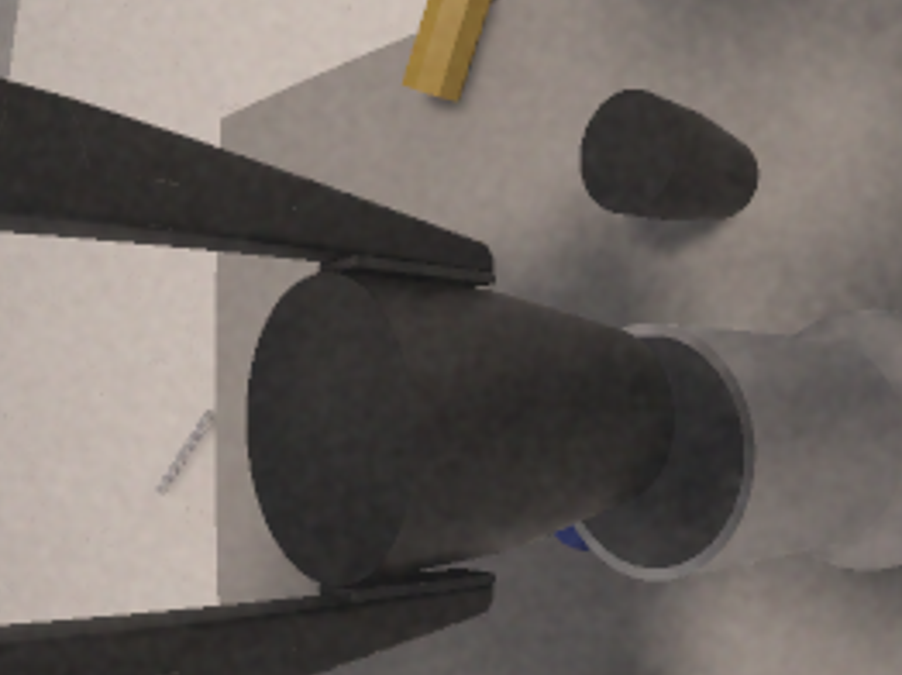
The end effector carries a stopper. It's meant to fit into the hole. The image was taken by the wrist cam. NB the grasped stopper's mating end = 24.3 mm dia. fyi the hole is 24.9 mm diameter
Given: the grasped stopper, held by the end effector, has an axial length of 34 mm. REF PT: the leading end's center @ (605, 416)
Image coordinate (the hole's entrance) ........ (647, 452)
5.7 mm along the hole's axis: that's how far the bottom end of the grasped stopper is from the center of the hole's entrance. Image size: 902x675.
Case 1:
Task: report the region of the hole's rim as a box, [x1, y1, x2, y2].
[562, 335, 744, 568]
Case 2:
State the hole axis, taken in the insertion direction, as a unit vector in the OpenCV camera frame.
[0.75, -0.02, 0.66]
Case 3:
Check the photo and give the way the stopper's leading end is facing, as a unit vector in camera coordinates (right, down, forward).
[0.76, -0.04, 0.65]
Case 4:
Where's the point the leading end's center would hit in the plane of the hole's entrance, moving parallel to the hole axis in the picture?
(639, 415)
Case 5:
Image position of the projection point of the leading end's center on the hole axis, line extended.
(612, 454)
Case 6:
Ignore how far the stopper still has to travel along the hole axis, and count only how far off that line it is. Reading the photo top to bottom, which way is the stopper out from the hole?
Toward the top
